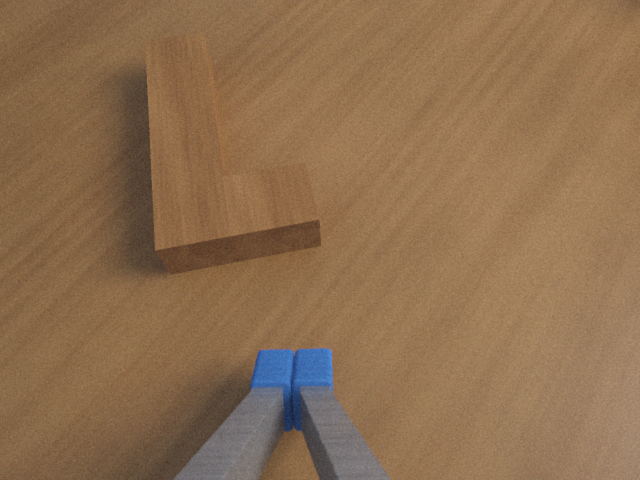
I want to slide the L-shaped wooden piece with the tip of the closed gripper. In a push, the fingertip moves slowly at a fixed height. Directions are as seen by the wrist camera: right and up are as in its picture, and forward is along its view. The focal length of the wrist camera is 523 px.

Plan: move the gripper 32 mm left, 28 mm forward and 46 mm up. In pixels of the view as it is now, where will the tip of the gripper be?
(195, 198)

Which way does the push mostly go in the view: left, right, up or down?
up

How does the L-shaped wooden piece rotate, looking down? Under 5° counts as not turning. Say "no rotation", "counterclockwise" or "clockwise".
clockwise

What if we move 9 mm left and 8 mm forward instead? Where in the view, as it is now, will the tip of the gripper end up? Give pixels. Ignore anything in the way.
(264, 364)
